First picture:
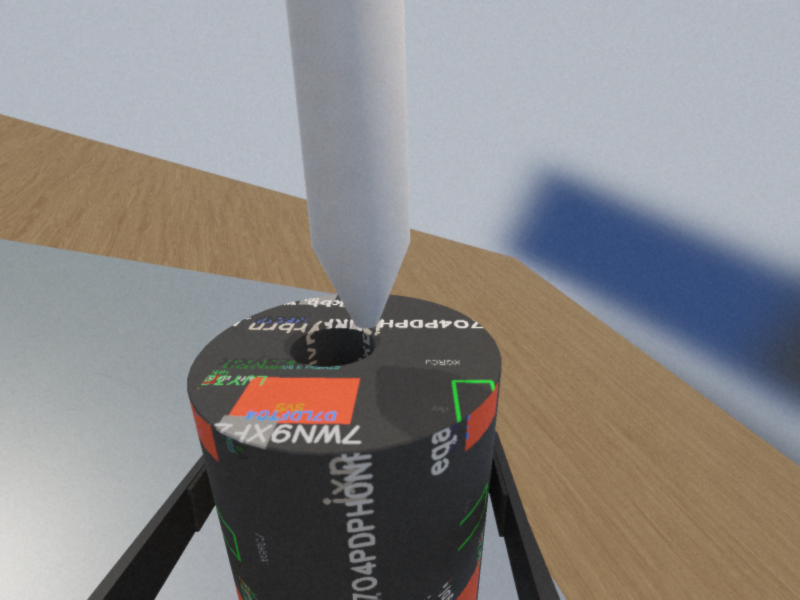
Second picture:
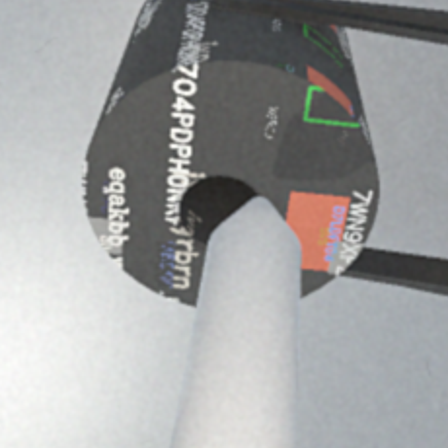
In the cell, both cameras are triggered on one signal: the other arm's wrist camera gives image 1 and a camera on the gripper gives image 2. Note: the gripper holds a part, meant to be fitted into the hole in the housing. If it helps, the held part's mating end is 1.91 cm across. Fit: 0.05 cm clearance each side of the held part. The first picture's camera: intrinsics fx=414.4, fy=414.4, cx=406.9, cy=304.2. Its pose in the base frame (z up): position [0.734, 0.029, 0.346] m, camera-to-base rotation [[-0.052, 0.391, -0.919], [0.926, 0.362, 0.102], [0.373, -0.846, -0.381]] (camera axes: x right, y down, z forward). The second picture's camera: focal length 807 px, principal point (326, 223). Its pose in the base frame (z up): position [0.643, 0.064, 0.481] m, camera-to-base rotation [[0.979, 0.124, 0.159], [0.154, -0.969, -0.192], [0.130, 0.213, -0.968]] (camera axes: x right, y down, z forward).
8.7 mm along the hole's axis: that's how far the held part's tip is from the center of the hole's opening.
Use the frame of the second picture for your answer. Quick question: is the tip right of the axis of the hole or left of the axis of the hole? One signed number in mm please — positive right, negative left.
8.7
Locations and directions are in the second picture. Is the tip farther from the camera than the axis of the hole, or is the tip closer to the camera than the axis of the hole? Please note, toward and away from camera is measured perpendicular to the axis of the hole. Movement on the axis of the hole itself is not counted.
Closer
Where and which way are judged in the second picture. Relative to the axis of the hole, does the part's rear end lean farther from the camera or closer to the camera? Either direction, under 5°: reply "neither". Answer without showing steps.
neither
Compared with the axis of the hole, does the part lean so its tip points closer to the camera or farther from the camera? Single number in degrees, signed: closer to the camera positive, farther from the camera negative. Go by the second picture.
1.5
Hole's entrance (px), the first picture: (332, 341)
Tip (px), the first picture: (366, 324)
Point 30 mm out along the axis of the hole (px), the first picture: (322, 214)
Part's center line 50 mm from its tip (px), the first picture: (348, 49)
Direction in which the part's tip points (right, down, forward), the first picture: [0.03, 0.94, 0.34]
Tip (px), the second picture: (260, 205)
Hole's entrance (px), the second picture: (220, 215)
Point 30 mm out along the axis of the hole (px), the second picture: (214, 296)
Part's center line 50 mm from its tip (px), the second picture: (241, 370)
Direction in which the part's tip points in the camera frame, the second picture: [-0.01, -0.58, 0.82]
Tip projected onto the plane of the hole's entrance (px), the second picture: (260, 185)
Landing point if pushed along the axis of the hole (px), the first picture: (368, 360)
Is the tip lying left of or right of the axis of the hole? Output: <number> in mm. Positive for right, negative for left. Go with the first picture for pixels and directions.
7.6
